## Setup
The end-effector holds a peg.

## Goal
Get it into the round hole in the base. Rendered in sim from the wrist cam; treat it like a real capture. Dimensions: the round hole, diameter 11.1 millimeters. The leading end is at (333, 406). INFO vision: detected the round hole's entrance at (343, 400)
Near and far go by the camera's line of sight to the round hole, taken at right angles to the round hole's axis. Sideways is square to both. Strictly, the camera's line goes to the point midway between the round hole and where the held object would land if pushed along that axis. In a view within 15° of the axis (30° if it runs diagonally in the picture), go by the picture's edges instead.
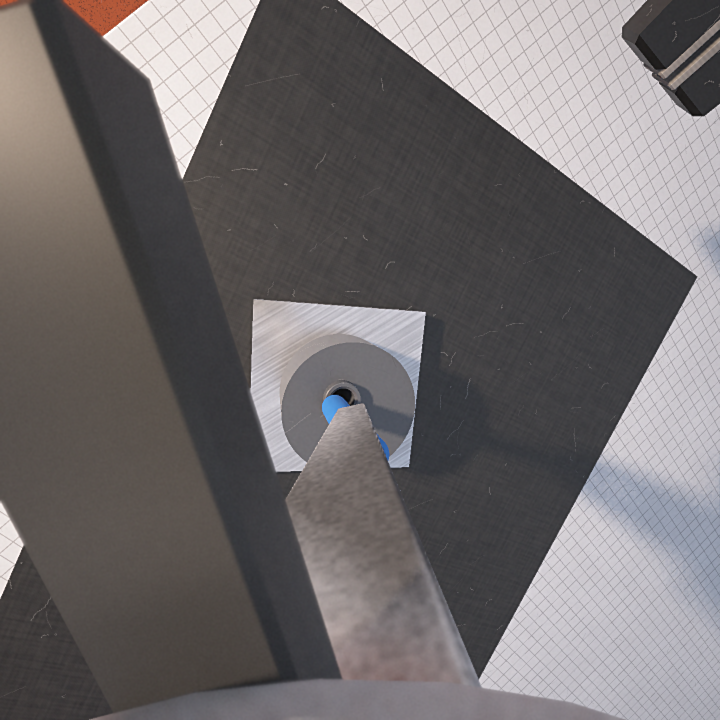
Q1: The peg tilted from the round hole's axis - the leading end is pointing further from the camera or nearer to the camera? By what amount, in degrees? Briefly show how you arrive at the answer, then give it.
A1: If it were straight, the peg would be seen about 20° from end-on
It's seen about 14° from end-on
Its tail end leans 20 - 14 = 6° nearer to the camera, so its leading end points further from the camera
So: further, 6°
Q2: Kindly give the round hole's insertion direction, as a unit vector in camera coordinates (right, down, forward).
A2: [-0.23, -0.18, 0.96]
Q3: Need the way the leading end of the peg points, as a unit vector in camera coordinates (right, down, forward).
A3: [-0.21, -0.07, 0.98]
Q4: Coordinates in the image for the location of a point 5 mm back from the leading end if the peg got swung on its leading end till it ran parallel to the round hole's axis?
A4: (335, 410)
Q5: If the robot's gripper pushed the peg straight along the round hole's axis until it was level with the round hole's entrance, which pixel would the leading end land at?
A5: (333, 405)
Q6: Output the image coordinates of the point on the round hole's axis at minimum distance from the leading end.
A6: (344, 402)
